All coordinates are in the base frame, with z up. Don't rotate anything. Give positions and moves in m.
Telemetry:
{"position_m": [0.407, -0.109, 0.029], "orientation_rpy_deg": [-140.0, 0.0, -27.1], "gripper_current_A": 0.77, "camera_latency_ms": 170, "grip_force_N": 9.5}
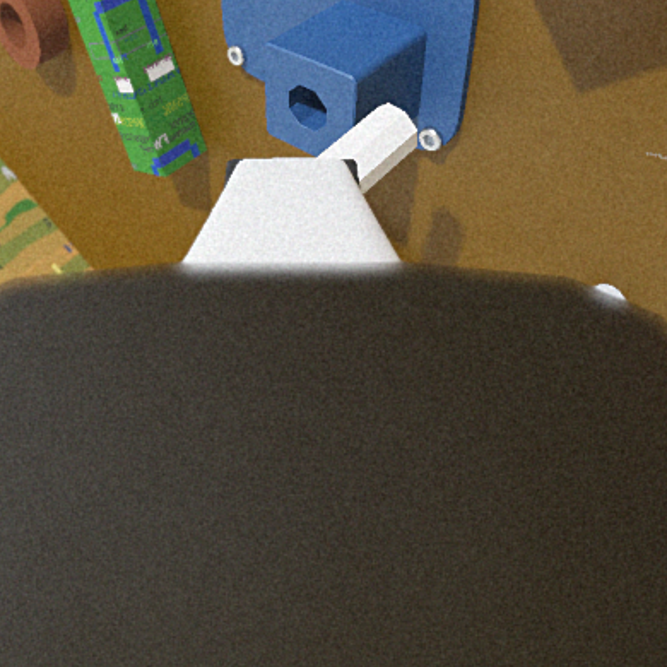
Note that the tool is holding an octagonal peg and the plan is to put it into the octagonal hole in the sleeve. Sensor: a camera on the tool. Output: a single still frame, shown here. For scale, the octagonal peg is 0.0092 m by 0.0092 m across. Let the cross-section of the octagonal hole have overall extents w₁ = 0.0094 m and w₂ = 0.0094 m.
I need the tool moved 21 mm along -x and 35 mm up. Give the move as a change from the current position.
[-0.021, 0.000, 0.035]
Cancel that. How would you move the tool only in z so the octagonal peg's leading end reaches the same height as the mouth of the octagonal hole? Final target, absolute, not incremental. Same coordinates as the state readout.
[0.407, -0.109, 0.028]
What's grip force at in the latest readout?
9.5 N
